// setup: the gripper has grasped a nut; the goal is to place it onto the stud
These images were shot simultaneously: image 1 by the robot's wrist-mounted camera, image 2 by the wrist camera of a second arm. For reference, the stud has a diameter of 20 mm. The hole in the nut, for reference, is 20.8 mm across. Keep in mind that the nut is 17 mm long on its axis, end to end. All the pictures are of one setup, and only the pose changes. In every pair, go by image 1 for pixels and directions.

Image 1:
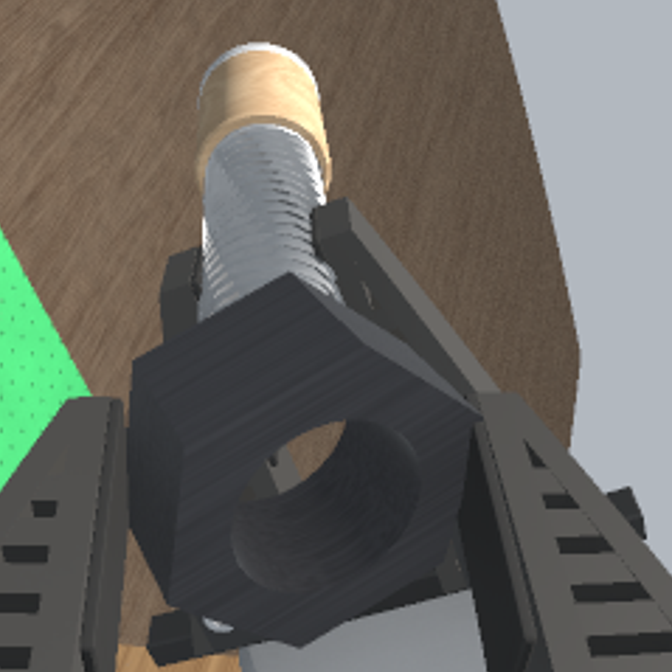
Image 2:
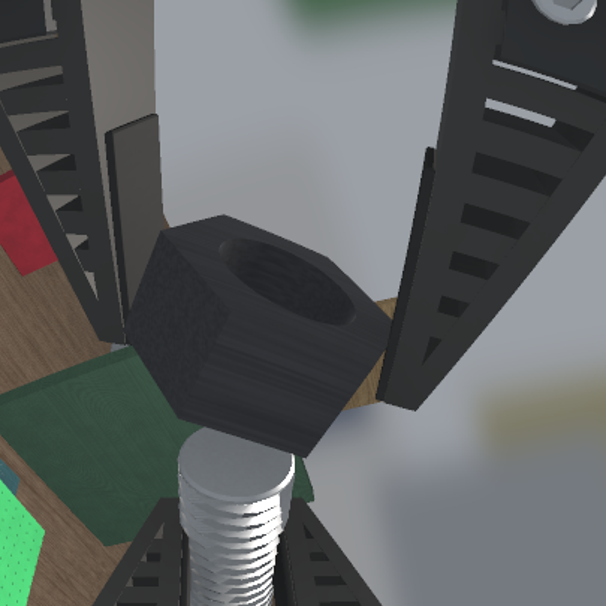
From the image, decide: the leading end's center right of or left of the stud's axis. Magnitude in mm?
Left, 1.4 mm
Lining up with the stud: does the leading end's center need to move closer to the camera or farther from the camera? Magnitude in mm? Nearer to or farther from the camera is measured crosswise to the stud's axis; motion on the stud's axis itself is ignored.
Farther, 4.1 mm
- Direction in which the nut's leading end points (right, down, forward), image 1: [-0.35, -0.52, 0.78]

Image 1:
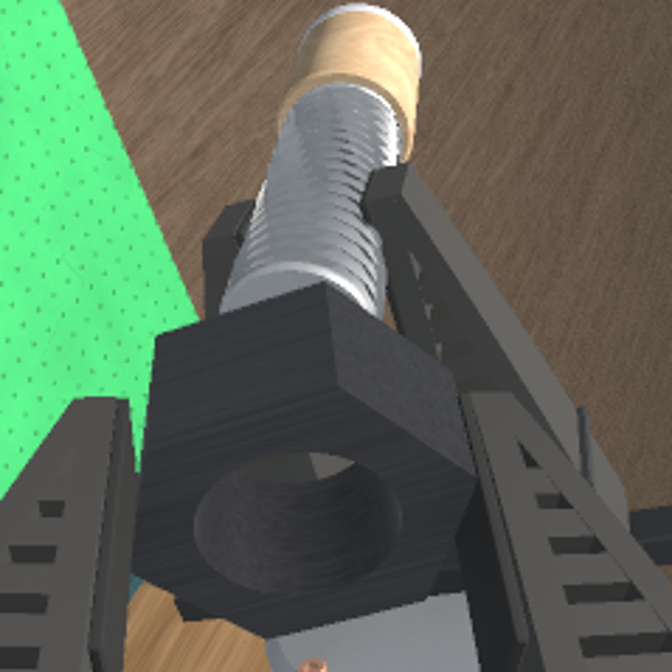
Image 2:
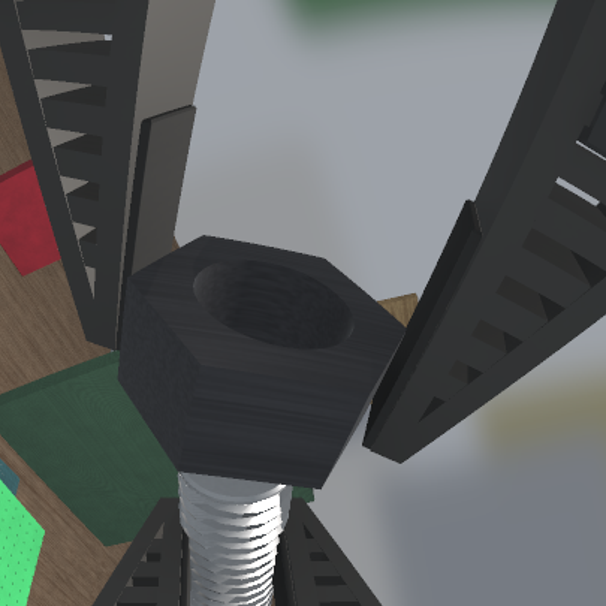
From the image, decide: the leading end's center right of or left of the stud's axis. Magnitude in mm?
Right, 1.4 mm
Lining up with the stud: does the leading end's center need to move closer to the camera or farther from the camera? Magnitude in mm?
Closer, 1.4 mm
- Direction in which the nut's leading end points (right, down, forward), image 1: [0.00, -0.68, 0.74]
